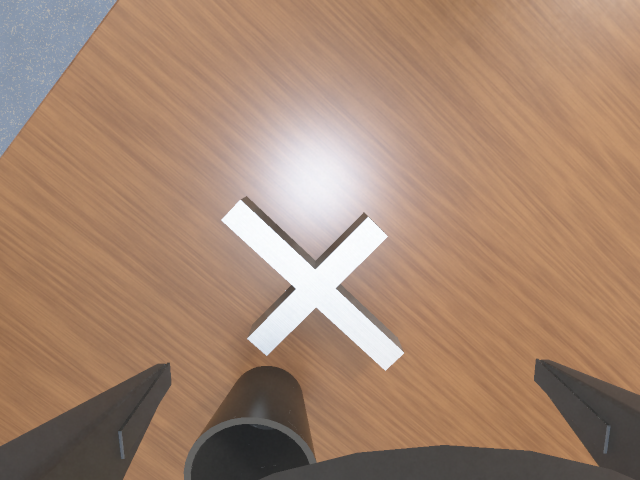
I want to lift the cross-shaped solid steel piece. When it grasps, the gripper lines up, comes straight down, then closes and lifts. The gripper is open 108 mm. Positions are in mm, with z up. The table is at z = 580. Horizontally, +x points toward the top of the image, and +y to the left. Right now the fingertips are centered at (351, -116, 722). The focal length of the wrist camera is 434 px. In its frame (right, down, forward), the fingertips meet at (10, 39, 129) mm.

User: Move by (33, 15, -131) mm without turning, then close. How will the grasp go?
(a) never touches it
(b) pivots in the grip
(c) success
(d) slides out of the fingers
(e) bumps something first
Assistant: d
